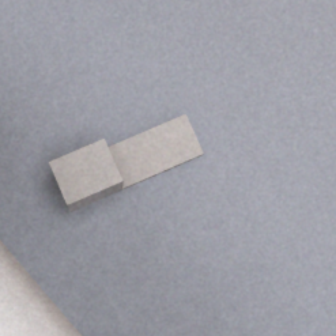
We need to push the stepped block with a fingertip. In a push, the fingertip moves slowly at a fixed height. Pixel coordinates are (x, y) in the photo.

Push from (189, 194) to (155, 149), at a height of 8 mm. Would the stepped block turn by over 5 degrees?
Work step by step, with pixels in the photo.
In the photo, it goes mostly up.
The center of mass is at (102, 170).
The push's line passes right of the center of mass.
Pushing up, right of the center of mass, turns it counterclockwise.
Answer: Yes.
